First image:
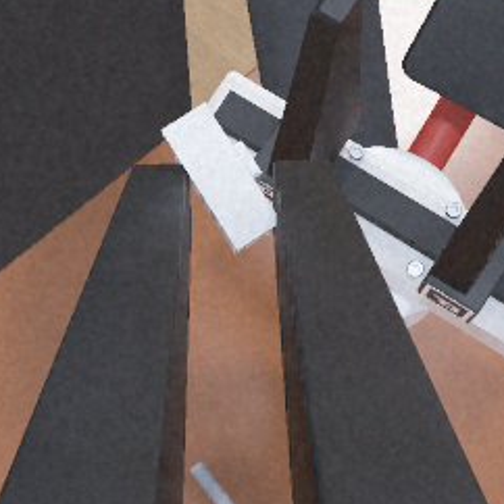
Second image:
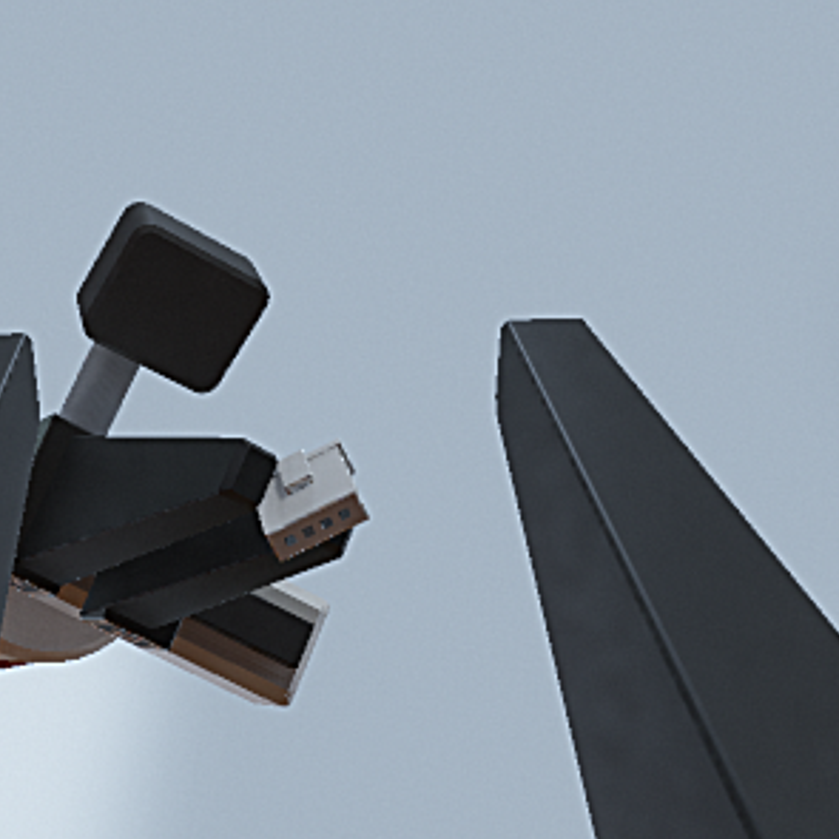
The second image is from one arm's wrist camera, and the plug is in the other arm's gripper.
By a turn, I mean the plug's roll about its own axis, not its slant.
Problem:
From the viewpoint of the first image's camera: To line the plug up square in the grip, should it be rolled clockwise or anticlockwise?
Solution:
Clockwise
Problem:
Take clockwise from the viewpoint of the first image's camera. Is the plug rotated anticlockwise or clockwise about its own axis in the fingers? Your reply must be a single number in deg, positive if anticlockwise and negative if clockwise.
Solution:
31
